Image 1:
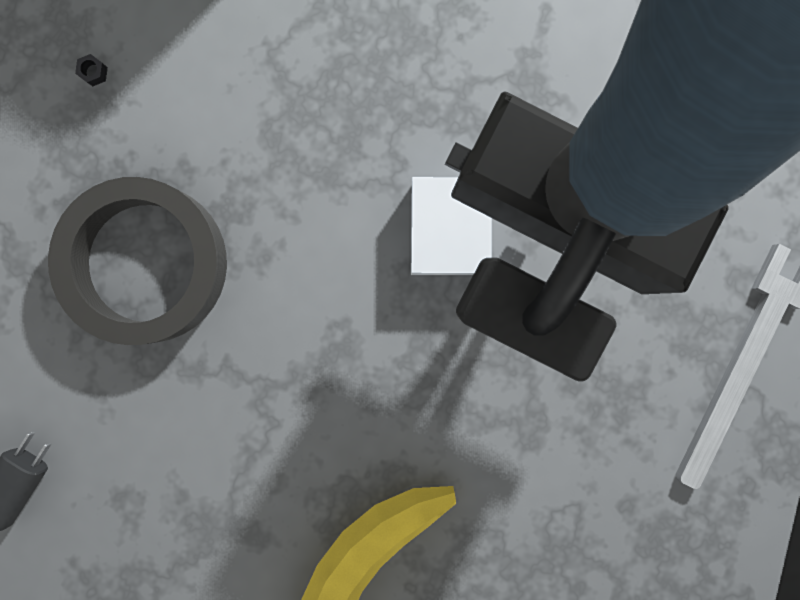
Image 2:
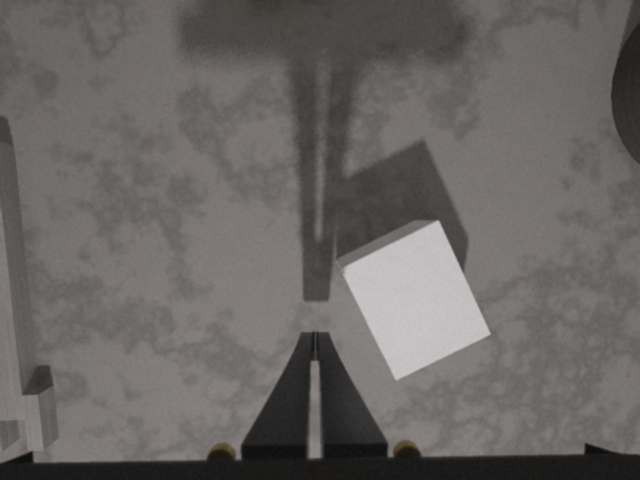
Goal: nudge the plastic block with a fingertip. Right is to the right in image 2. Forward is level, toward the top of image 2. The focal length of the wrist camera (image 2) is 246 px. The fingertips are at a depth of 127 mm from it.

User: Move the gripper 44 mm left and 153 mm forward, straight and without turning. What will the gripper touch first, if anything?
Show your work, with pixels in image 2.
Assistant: Path of the gripper's tip: [315, 336] to [220, 19]
Height above the table: 11 mm to 11 mm
Nothing is in the way.
Answer: Nothing

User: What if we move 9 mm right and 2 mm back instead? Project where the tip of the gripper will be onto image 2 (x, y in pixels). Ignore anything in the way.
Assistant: [332, 340]
